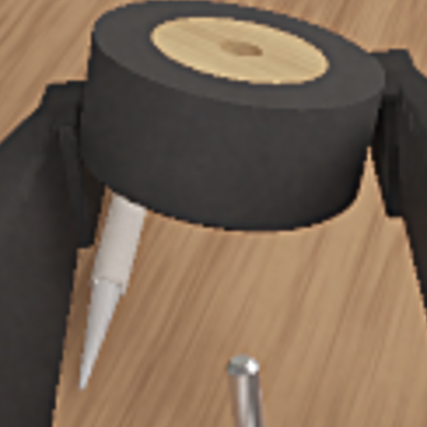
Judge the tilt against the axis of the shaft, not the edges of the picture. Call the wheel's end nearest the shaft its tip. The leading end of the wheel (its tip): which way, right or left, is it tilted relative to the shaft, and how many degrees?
Left, 15°
